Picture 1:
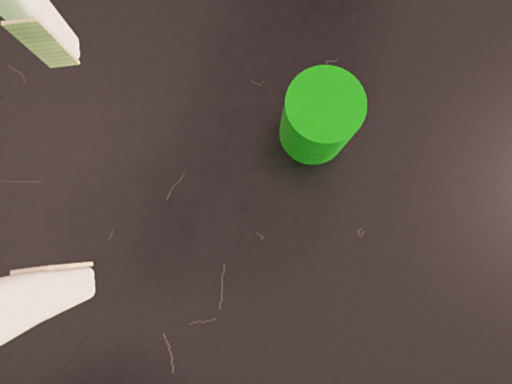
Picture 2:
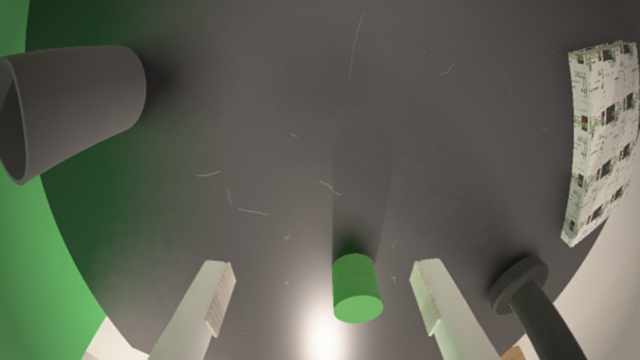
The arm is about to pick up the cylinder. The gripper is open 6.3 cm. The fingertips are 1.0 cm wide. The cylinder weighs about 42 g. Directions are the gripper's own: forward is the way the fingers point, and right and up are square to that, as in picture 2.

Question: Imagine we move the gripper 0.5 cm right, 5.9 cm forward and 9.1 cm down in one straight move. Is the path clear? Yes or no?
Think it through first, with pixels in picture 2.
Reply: Path of the gripper's tip: (322, 275) to (329, 299)
Height above the table: 9.3 cm to 3.4 cm
After 9.1 cm, a finger hits the cylinder at (374, 296).
Answer: No
